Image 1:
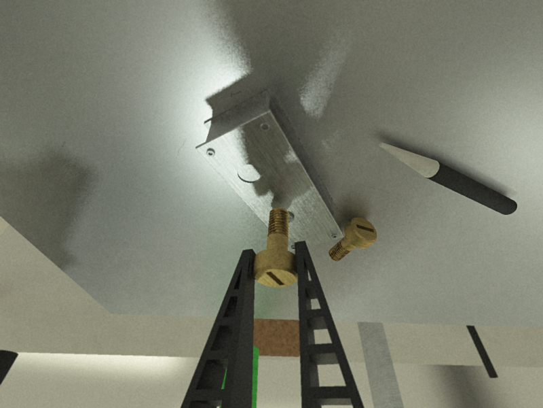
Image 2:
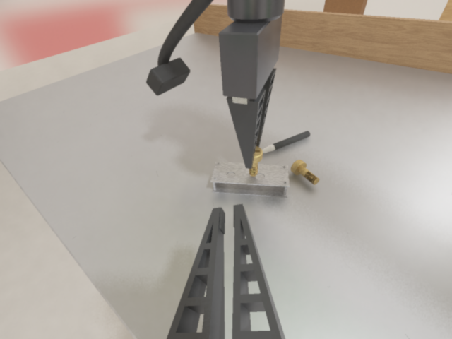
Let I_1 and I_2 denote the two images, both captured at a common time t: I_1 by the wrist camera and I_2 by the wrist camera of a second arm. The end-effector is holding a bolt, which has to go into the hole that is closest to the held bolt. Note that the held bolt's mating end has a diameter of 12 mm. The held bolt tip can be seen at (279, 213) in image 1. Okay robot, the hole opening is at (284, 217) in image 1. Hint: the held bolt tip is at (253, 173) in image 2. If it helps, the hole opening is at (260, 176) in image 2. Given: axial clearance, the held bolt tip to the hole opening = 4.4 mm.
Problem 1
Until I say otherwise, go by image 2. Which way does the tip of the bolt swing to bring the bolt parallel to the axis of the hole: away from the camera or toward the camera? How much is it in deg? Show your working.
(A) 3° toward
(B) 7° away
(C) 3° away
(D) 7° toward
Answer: Tip at (253, 173)
20 mm back along its center line: (253, 163)
If it were straight, that would be at (253, 162)
The difference has a component of 0.5 px toward the camera
At about 0.5 px/mm, that's 0.5 / 0.5 = 1.0 mm
Its back end leans asin(1.0 / 20) = 3° that way, so its tip points away from the camera
Answer: A

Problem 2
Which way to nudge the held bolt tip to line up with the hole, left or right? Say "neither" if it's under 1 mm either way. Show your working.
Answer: Tip at (253, 173), hole at (260, 176)
Gap along the axis ≈ 4.4 mm
Pushed straight in, it lands at (253, 175)
Its miss has a component of 6.9 px left
Scale that way ≈ 0.72 px/mm
Offset = 6.9 / 0.72 = 9.6 mm
Answer: right

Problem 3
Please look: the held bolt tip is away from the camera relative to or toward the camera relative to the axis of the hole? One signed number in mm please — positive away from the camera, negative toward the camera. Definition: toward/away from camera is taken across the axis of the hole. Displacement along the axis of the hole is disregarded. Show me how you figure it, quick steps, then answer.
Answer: Image 2: tip at (253, 173), hole at (260, 176)
Image 1: tip at (279, 213), hole at (284, 217)
Let g be the gap along the axis, d the offset away from image 2's camera, and s the offset to the right in image 2
s ≈ -9.7 mm
In image 2 it looks 4.0 mm out along the axis: 0.7 g + 0.71 d + 0.01 s = 4.0
In image 1 it looks -2.4 mm out along the axis: 0.78 g - 0.28 d + 0.56 s = -2.4
Solving: g = 4.4 mm, d = 1.4 mm
Answer: 1.4

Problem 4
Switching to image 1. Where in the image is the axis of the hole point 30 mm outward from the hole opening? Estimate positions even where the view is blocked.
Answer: (285, 258)

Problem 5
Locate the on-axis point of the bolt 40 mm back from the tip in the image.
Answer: (275, 275)

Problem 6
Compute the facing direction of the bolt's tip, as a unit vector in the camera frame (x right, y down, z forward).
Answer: [0.06, -0.75, 0.65]

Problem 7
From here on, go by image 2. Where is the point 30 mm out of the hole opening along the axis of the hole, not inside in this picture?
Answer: (261, 160)

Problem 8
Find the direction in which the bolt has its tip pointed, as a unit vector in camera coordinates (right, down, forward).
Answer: [0.08, 0.69, 0.72]

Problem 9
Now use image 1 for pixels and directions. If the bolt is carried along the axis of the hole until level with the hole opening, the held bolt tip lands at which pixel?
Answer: (279, 207)
